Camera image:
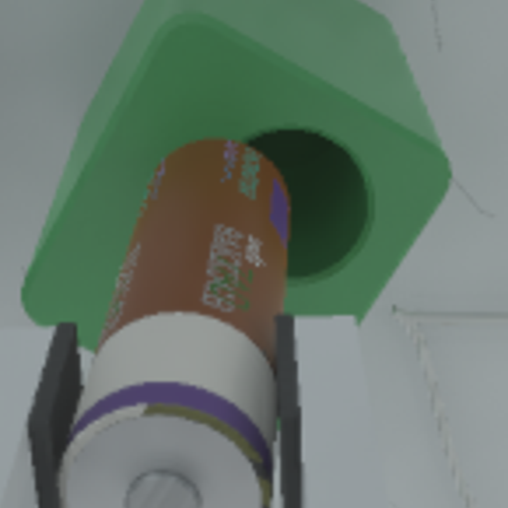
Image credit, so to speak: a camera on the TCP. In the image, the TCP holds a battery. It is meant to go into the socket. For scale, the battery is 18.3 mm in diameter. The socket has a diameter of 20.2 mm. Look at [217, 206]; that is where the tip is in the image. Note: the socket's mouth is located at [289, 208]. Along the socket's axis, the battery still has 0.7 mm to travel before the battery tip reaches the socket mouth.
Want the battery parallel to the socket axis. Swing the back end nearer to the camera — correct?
Yes
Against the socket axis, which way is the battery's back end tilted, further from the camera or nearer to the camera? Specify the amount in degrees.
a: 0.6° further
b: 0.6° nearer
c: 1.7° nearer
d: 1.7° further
d
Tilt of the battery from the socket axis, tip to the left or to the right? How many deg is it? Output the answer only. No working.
3.0° right
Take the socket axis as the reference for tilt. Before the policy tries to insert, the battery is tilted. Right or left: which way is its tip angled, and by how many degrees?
Right, 3.0 degrees
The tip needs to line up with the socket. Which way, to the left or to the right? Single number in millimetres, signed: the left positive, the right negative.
-9
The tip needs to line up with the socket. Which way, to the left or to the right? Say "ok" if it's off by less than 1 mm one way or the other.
Right
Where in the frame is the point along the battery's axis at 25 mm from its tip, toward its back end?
[201, 292]
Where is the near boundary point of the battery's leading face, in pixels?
[215, 137]
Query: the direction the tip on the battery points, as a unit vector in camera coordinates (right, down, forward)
[0.03, -0.50, 0.87]
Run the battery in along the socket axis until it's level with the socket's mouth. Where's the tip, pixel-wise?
[217, 204]
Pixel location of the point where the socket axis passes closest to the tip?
[290, 210]
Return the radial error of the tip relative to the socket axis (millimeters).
9
